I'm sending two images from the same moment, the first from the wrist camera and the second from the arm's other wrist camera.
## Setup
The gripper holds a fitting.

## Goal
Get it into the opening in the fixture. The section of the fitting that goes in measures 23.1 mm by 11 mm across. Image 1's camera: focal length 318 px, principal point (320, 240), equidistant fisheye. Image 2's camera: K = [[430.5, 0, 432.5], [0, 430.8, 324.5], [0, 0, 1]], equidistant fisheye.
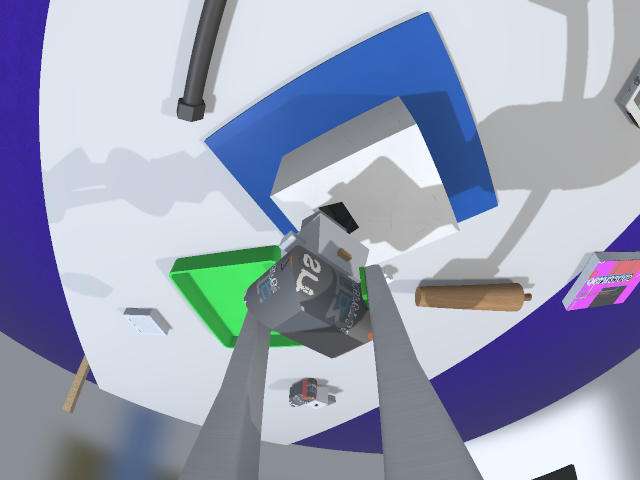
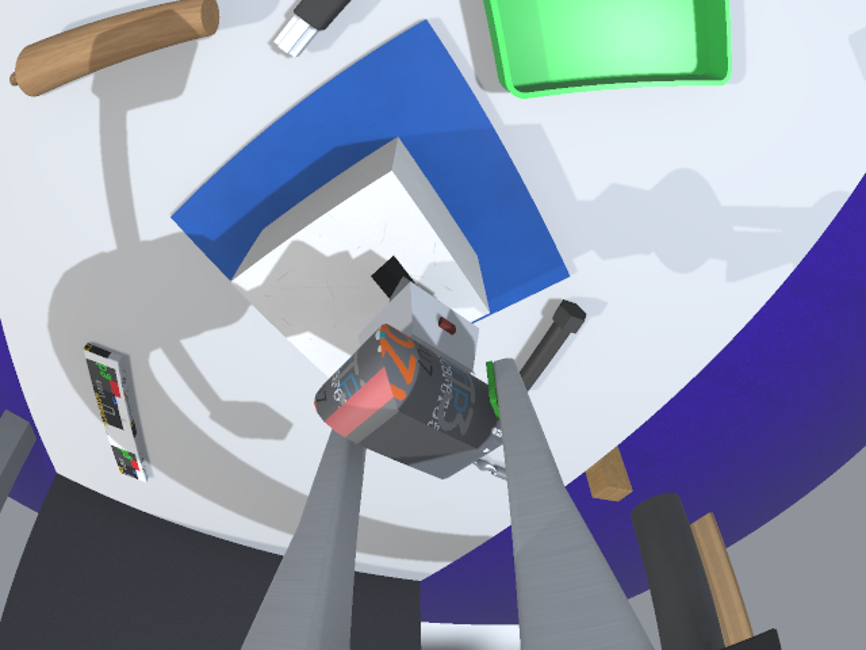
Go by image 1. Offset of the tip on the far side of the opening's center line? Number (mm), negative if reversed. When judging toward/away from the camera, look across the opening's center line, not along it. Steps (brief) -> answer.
Image 1: tip at (326, 225), opening at (340, 219)
Image 2: tip at (417, 300), opening at (398, 286)
Let g be the gap along the axis, d the offset away from image 1's camera, and s the offset to the right in image 1
s ≈ -7.3 mm
In image 1 it looks 2.8 mm out along the axis: 0.61 g + 0.79 d + 0.03 s = 2.8
In image 2 it looks 5.0 mm out along the axis: 0.56 g - 0.82 d + 0.09 s = 5.0
Solving: g = 7.4 mm, d = -1.9 mm
So: -1.9
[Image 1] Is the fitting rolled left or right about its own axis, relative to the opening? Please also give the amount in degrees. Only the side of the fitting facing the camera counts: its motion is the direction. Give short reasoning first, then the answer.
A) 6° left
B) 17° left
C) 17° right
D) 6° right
Across its tip, its midline runs from (310, 213) to (341, 236)
Matched to the opening, that would run from (315, 210) to (336, 239)
So it's rolled about 17° left
So: B
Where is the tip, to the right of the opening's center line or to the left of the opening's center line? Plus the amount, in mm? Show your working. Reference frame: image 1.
Tip at (326, 225), opening at (340, 219)
Gap along the axis ≈ 7.4 mm
Pushed straight in, it lands at (326, 216)
Its miss has a component of 13.7 px left
Scale that way ≈ 1.87 px/mm
Offset = 13.7 / 1.87 = 7.3 mm
So: Left, 7.3 mm
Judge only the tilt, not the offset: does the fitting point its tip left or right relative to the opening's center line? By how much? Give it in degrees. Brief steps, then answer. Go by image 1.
Tip at (326, 225)
50 mm back along its center line: (320, 302)
If it were straight, that would be at (323, 303)
The difference has a component of 2.2 px left
At about 2.48 px/mm, that's 2.2 / 2.48 = 0.9 mm
Its tail end leans asin(0.9 / 50) = 1° that way, so its tip points right
So: Right, 1°
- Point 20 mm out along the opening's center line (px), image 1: (340, 244)
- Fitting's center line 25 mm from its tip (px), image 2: (418, 345)
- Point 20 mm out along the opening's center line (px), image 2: (396, 318)
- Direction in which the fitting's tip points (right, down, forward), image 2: [-0.05, -0.64, 0.77]
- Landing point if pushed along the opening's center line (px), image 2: (417, 289)
